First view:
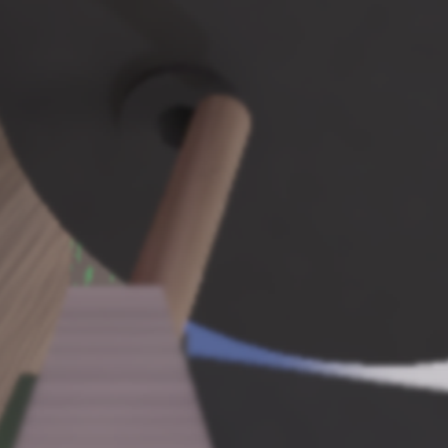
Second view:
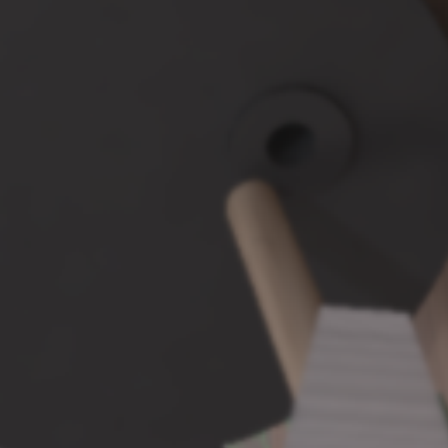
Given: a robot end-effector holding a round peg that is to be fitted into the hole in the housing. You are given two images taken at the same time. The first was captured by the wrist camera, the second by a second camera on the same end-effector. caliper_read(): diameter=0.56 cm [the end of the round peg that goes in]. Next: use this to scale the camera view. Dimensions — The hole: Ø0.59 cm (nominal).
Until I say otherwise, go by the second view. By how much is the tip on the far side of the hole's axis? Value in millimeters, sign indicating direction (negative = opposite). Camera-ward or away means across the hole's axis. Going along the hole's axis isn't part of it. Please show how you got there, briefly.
The second view: tip at x=250, y=201, hole at x=291, y=145
The first view: tip at x=224, y=114, hole at x=183, y=128
Let g be the gap along the axis, d the offset away from the second view's camera, and s the offset to the right in the second view
s ≈ -5.5 mm
In the second view it looks 4.8 mm out along the axis: 0.57 g + 0.82 d + 0.03 s = 4.8
In the first view it looks -2.2 mm out along the axis: 0.62 g - 0.73 d + 0.29 s = -2.2
Solving: g = 3.4 mm, d = 3.7 mm
So: 3.7
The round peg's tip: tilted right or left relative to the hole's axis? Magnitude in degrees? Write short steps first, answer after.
Tip at x=250, y=201
20 mm back along its center line: x=298, y=319
If it were straight, that would be at x=268, y=333
The difference has a component of 31.2 px right
At about 10.69 px/mm, that's 31.2 / 10.69 = 2.9 mm
Its back end leans asin(2.9 / 20) = 8° that way, so its tip points left
So: 8° left
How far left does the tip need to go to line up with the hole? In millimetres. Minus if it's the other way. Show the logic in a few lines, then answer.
Tip at x=250, y=201, hole at x=291, y=145
Gap along the axis ≈ 3.4 mm
Pushed straight in, it lands at x=248, y=183
Its miss has a component of 49.3 px left
Scale that way ≈ 8.9 px/mm
Offset = 49.3 / 8.9 = 5.5 mm
So: -5.5
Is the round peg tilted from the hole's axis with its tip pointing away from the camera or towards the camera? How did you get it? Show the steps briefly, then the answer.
If it were straight, the round peg would be seen about 37° from end-on
It's seen about 35° from end-on
Its back end leans 37 - 35 = 2° towards the camera, so its tip points away from the camera
So: away
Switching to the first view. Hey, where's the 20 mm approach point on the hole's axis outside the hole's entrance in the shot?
x=155, y=266
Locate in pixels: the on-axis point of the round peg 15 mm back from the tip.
x=186, y=221
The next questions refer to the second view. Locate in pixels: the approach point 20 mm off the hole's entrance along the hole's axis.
x=316, y=264
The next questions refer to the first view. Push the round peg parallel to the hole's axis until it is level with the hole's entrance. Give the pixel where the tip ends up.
x=227, y=94
